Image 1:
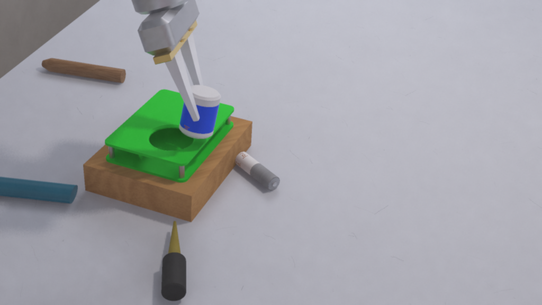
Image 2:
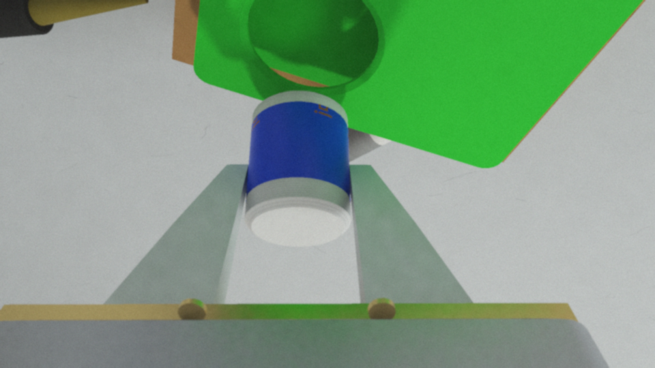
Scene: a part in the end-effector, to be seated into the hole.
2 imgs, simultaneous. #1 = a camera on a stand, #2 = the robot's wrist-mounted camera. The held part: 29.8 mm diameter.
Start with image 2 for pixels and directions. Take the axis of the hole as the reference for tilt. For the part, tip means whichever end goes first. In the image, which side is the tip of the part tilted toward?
Left
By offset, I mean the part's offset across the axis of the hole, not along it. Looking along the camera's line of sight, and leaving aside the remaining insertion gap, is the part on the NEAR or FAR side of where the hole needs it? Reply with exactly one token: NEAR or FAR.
FAR
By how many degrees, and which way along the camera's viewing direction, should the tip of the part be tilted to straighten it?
6.8° away from the camera
